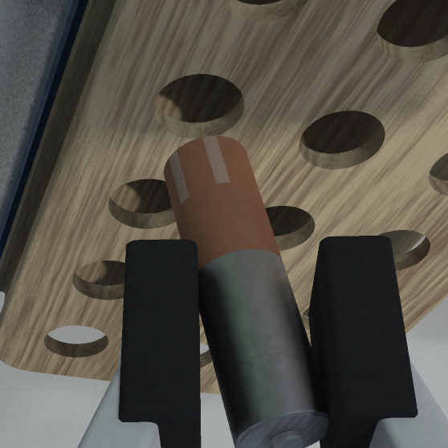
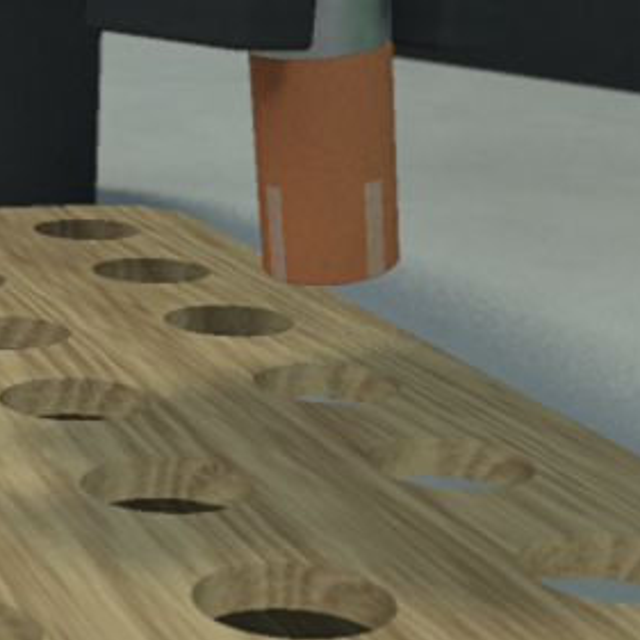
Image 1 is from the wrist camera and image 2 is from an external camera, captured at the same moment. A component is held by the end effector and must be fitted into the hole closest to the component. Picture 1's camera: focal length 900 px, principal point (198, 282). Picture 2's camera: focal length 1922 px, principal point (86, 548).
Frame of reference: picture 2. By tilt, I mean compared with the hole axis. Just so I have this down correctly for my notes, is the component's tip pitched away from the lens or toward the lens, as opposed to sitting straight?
Away
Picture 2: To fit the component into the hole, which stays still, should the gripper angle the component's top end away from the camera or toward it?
Angle the top end 7 degrees away from the camera.
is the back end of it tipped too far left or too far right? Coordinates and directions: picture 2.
left
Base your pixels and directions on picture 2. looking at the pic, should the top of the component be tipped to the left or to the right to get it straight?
right
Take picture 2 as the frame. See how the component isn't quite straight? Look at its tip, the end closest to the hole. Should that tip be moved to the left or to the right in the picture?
Left
